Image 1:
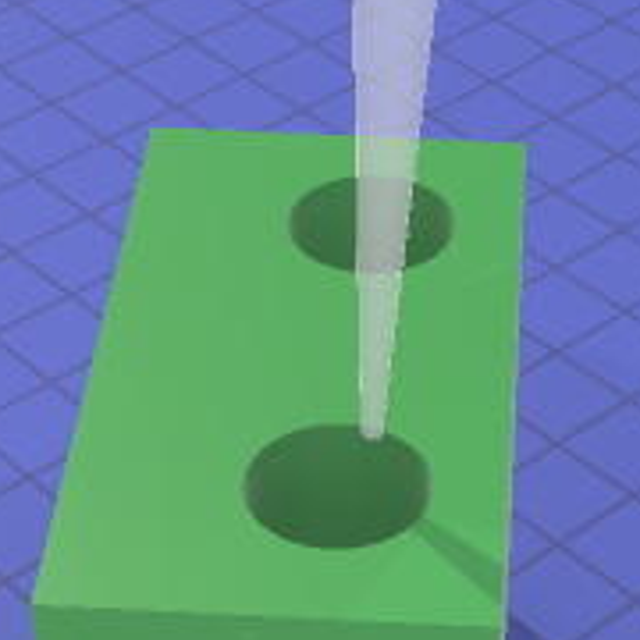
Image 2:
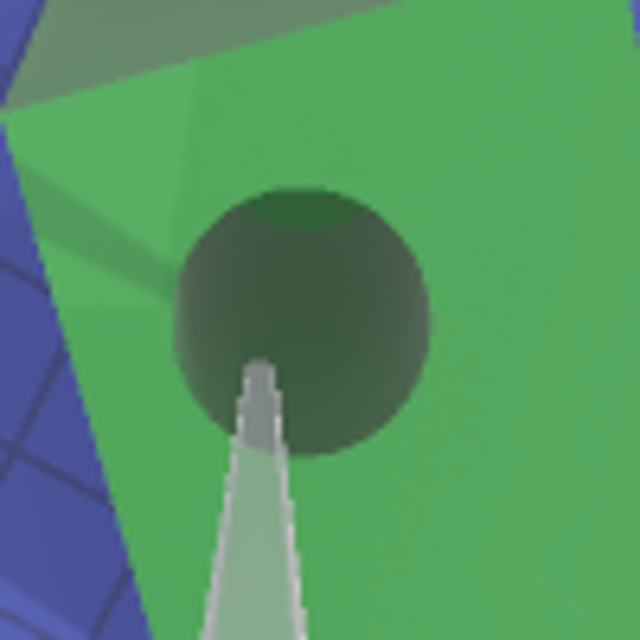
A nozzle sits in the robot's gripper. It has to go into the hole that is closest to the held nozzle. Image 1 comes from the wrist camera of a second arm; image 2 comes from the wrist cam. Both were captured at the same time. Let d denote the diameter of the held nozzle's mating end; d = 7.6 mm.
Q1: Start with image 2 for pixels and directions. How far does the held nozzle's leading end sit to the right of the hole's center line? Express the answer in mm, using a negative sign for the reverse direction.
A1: -2
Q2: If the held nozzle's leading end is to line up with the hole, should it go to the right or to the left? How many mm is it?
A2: Right, 2 mm
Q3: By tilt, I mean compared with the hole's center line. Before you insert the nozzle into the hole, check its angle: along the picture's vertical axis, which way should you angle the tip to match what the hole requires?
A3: Down
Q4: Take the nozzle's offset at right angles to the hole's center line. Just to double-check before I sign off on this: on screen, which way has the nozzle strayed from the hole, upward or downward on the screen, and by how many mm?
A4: Downward, 1 mm
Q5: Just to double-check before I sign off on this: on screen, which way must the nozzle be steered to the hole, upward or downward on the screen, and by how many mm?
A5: Upward, 1 mm
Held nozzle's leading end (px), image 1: (371, 434)
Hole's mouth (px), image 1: (337, 485)
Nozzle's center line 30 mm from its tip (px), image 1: (391, 45)
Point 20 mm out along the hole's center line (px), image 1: (335, 262)
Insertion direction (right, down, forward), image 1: [-0.02, 0.80, 0.61]
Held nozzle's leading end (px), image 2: (260, 373)
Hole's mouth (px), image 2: (301, 325)
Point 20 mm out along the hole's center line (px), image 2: (297, 434)
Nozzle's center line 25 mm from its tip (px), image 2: (254, 610)
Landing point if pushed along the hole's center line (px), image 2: (261, 352)
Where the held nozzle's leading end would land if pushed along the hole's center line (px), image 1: (371, 479)
